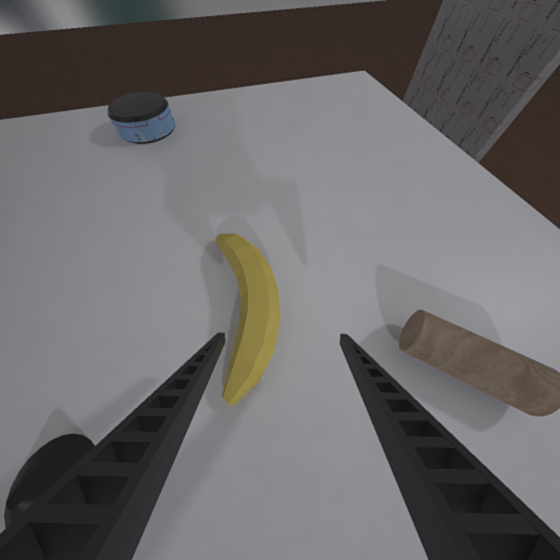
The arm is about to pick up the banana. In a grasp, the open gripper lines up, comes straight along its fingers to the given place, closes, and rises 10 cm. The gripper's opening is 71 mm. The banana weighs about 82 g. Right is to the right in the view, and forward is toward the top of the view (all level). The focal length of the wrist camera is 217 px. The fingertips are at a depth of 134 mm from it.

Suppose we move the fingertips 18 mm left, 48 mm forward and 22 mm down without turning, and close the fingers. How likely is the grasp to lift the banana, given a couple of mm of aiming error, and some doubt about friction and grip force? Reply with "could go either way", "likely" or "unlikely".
could go either way

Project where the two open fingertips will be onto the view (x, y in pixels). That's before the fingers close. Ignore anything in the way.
[217, 285] and [303, 286]

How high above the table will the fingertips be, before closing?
25 mm

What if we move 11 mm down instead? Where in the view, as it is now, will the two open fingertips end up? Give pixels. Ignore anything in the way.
[229, 341] and [335, 343]

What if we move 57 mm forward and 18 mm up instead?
[229, 245] and [334, 246]
